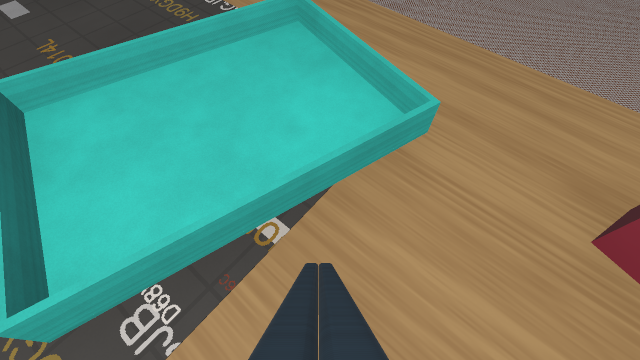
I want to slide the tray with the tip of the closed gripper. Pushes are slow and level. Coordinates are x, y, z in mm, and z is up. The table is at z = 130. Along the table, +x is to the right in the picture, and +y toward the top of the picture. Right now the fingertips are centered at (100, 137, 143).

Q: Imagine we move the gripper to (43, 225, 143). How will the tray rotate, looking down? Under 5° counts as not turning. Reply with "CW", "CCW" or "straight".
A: straight
